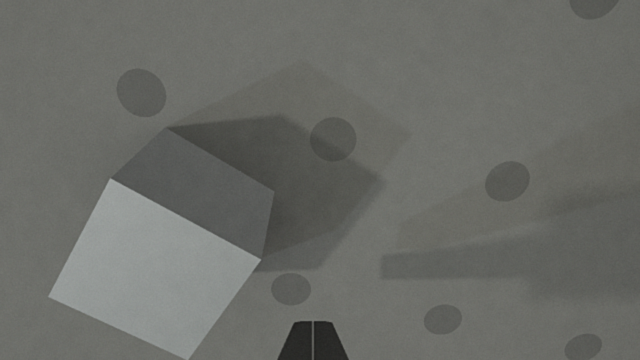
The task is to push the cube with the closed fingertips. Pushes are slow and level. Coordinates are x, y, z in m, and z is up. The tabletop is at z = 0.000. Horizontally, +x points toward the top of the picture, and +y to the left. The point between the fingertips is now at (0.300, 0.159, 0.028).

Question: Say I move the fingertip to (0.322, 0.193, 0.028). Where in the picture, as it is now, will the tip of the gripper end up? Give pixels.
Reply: (182, 267)

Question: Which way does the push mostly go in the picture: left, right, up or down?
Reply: left

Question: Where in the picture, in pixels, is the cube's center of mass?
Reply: (175, 237)

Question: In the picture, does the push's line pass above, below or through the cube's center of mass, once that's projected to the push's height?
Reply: Through it

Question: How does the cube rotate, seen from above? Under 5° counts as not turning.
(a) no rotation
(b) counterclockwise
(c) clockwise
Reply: a

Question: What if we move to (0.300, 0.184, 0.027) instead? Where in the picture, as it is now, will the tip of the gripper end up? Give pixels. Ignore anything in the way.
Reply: (225, 329)

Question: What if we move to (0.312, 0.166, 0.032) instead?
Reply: (285, 307)

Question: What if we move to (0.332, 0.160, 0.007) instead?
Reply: (310, 194)
